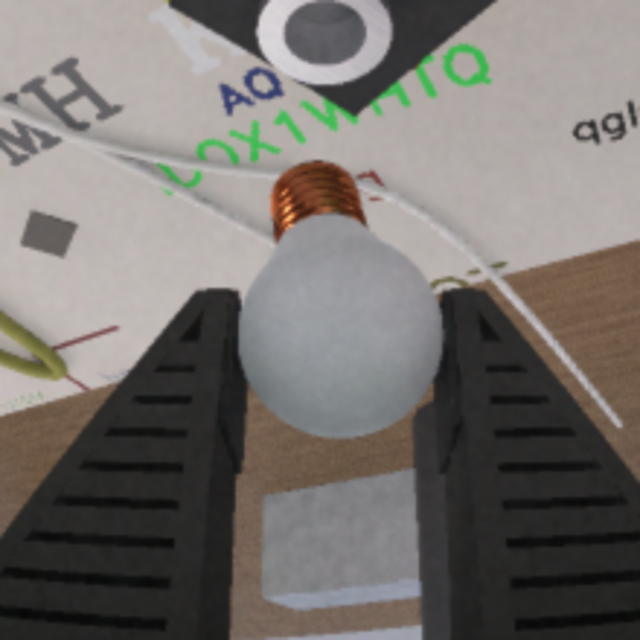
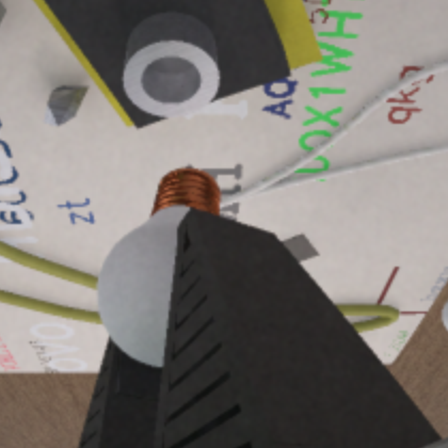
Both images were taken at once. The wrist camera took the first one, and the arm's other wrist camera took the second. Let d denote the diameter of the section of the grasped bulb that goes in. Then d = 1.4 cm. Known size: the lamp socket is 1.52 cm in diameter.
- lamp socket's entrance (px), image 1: (324, 33)
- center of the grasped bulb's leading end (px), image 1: (313, 195)
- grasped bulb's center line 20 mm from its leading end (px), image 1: (330, 281)
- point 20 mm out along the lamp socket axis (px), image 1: (324, 103)
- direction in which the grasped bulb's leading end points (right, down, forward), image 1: [-0.14, -0.74, 0.66]
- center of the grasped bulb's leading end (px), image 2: (189, 192)
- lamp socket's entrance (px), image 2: (171, 80)
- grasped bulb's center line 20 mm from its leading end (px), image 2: (178, 255)
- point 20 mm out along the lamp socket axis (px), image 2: (170, 131)
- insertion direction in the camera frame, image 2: [-0.02, -0.85, 0.52]
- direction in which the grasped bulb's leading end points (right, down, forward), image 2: [0.11, -0.73, 0.68]
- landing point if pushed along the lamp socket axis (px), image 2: (186, 92)
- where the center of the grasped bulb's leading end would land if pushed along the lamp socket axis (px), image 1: (315, 55)
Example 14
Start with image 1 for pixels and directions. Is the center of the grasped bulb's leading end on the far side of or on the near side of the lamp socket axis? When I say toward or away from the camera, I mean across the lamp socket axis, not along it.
far side
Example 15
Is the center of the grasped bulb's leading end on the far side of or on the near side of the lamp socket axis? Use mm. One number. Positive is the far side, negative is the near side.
5.2
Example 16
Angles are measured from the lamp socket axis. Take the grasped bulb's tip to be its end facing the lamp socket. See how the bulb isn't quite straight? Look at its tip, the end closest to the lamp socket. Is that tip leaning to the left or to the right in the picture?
Left
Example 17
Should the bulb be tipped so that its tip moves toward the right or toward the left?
Its tip should move toward the right.
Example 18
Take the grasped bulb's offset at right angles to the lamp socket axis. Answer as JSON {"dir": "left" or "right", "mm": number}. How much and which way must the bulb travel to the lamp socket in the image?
{"dir": "right", "mm": 1.6}
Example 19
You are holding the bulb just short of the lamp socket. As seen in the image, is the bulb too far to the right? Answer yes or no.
No
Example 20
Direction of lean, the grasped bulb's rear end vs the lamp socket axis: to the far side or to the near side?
near side
